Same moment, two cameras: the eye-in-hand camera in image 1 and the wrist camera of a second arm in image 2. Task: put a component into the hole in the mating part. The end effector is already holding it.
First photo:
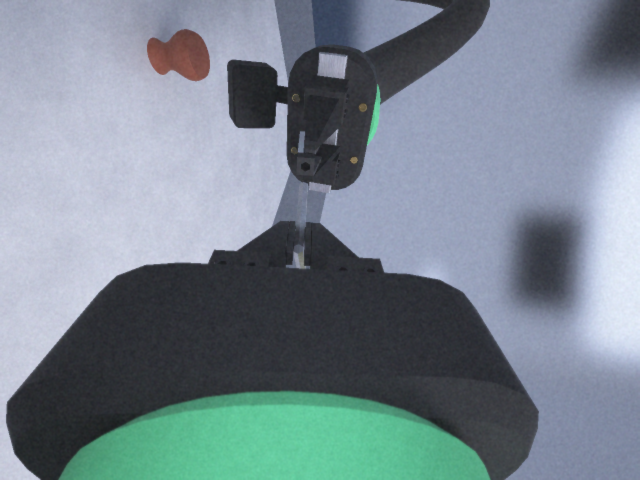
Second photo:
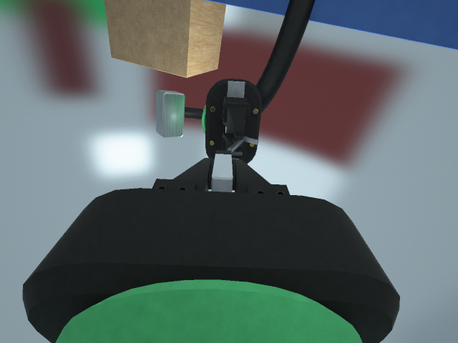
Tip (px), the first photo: [303, 185]
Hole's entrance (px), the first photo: [305, 166]
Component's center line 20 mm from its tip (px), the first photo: [301, 218]
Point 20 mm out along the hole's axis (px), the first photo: [304, 185]
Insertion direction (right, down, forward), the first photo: [-0.02, -0.62, 0.79]
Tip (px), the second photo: [229, 151]
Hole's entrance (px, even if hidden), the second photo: [223, 157]
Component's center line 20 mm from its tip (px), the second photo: [237, 143]
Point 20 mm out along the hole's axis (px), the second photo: [223, 147]
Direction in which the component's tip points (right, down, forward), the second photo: [-0.30, 0.37, -0.88]
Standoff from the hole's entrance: 11.6 mm
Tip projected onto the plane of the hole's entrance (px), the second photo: [229, 156]
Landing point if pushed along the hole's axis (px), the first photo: [304, 174]

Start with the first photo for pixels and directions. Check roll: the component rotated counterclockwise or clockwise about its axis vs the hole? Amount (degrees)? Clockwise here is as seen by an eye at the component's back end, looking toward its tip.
Unclear from this view: probably between 7 deg clockwise and 20 deg counterclockwise. I'd look again from closer, or from another side.

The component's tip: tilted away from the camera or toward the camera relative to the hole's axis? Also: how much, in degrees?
Toward, 18 deg

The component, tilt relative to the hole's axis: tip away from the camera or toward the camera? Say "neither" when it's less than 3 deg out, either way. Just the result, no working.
Toward

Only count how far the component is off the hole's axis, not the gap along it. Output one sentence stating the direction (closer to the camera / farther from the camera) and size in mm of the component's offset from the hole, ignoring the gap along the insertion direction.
The component is 4.0 mm farther from the camera.

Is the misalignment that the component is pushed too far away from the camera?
Yes

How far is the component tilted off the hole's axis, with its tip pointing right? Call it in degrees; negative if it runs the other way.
+1

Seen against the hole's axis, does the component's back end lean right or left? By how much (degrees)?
Left, 1 deg

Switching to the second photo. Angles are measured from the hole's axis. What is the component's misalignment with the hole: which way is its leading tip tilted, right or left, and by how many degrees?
Left, 18 degrees

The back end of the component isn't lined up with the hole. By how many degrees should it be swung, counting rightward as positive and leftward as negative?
-18°
